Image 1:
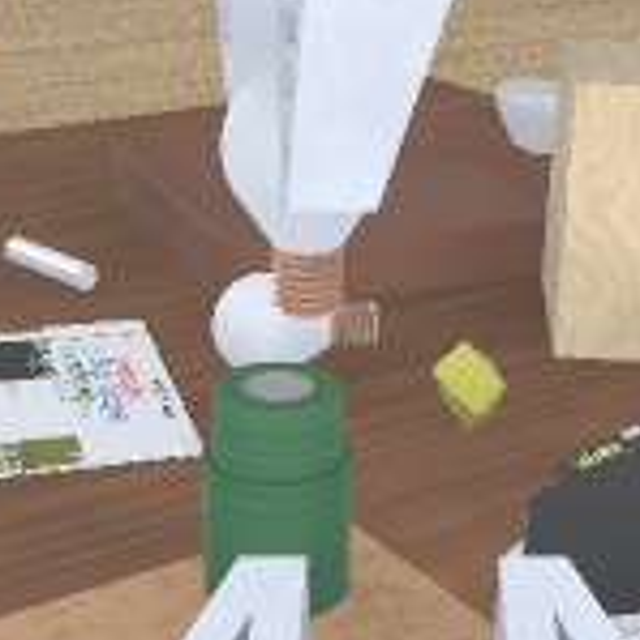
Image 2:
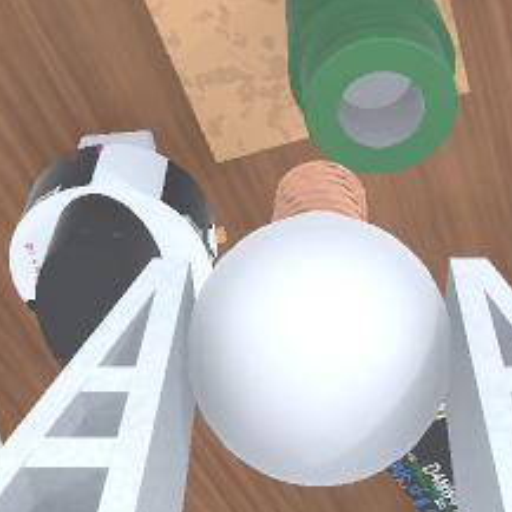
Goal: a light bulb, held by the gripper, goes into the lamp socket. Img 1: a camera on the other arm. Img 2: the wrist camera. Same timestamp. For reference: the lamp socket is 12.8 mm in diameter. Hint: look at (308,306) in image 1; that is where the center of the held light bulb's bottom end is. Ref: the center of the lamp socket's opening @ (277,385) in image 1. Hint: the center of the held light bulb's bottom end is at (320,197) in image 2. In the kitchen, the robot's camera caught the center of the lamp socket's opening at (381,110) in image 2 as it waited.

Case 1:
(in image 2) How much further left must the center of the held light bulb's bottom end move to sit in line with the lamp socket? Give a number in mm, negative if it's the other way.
-10.3
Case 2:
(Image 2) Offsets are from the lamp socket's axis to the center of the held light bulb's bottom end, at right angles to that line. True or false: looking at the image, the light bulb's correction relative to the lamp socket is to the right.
True
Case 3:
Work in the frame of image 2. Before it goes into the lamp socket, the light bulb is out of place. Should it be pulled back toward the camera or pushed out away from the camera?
Pulled back
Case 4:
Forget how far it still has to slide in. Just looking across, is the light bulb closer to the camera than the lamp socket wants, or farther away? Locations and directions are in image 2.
farther away
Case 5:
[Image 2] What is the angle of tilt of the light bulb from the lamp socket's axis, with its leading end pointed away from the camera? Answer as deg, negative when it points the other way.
2
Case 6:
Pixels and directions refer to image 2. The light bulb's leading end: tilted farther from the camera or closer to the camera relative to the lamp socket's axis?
farther
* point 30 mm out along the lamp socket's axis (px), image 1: (278,223)
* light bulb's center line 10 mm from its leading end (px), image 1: (307,250)
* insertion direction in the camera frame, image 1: [-0.04, 0.91, 0.41]
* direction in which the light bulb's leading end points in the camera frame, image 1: [-0.02, 0.89, 0.46]
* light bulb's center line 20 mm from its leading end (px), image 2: (319,297)
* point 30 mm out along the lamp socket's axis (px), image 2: (410,234)
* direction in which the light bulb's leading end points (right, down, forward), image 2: [0.00, -0.52, 0.86]
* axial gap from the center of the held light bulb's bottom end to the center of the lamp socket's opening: 18.5 mm
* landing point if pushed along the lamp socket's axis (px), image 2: (313,125)
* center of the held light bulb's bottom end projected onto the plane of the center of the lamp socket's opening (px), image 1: (306,406)
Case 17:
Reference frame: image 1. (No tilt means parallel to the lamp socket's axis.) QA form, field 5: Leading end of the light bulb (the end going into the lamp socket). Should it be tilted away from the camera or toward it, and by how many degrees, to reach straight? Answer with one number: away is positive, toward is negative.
-3°
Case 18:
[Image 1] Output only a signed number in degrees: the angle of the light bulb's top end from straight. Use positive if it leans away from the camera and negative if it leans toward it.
-3
